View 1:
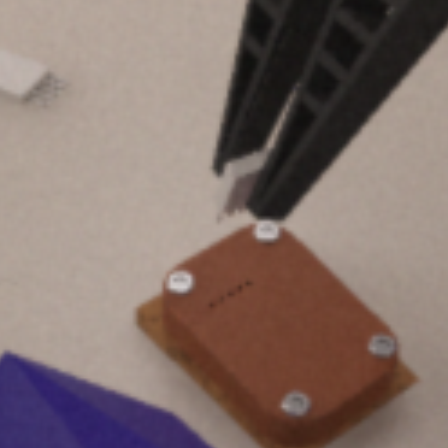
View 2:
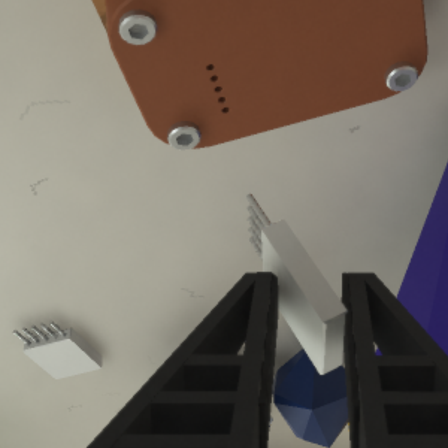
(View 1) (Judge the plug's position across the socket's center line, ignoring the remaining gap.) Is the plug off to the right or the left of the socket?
It's off to the right.

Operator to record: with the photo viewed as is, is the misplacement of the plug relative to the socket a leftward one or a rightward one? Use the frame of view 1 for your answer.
Rightward

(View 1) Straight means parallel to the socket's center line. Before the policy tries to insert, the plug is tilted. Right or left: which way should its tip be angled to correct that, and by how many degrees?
Right, 8 degrees

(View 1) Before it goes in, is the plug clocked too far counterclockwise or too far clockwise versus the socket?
clockwise

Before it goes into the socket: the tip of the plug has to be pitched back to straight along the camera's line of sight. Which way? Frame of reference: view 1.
Toward the lens

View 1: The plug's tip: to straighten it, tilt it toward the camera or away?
Toward, by 17°.

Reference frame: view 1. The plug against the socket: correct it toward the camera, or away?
away

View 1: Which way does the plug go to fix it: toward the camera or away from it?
Away from the camera, 0.7 mm.
